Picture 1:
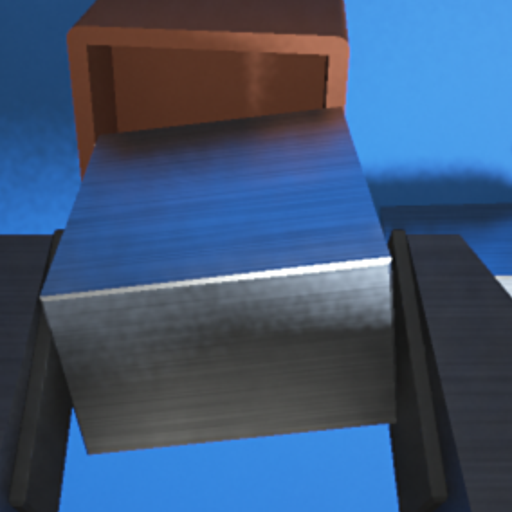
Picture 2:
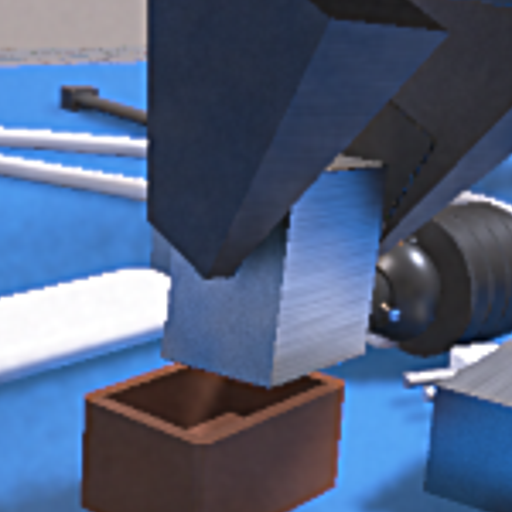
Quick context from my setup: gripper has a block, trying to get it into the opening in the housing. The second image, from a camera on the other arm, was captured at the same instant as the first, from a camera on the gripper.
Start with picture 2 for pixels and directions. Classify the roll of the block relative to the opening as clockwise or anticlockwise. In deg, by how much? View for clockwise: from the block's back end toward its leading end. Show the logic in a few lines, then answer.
Across its leading end, its midline runs from [215, 343] to [319, 371]
Matched to the opening, that would run from [220, 342] to [315, 372]
So it's rolled about 8° anticlockwise
Final answer: 8° anticlockwise

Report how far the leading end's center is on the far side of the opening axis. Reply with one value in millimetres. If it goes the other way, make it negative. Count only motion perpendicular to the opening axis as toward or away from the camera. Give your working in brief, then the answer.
Picture 2: leading end at [266, 356], opening at [219, 389]
Picture 1: leading end at [229, 186], opening at [207, 120]
Let g be the gap along the axis, d the offset away from picture 2's camera, and s the offset to the right in picture 2
s ≈ 7.8 mm
In picture 2 it looks 6.0 mm out along the axis: 0.93 g + 0.38 d - 0.01 s = 6.0
In picture 1 it looks 8.0 mm out along the axis: 0.47 g - 0.72 d + 0.52 s = 8.0
Solving: g = 6.9 mm, d = -1.0 mm
Final answer: -1.0

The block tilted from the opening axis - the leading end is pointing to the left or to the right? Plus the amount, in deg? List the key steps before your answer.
Leading end at [266, 356]
20 mm back along its center line: [280, 243]
If it were straight, that would be at [274, 245]
The difference has a component of 5.5 px to the right
At about 5.91 px/mm, that's 5.5 / 5.91 = 0.9 mm
Its back end leans asin(0.9 / 20) = 3° that way, so its leading end points to the left
Final answer: 3° left

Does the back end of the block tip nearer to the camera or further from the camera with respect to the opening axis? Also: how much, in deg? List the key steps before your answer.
If it were straight, the block would be seen about 69° from end-on
It's seen about 75° from end-on
Its back end leans 75 - 69 = 6° further from the camera, so its leading end points nearer to the camera
Final answer: 6° further

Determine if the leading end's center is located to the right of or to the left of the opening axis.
Right

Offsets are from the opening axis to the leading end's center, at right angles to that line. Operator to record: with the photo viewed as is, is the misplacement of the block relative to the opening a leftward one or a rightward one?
Rightward

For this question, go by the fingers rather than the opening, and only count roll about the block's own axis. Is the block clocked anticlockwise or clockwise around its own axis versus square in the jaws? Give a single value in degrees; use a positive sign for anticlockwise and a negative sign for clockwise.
8
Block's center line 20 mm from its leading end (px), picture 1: [229, 273]
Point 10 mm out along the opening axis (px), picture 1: [197, 153]
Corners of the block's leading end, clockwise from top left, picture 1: [99, 133], [341, 105], [351, 235], [128, 260]
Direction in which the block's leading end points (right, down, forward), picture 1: [-0.02, -0.42, 0.91]
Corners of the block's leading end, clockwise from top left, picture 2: [160, 359], [263, 328], [364, 354], [269, 389]
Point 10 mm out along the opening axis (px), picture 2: [222, 335]
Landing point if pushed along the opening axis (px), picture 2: [263, 394]
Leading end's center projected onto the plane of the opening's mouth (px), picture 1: [234, 162]
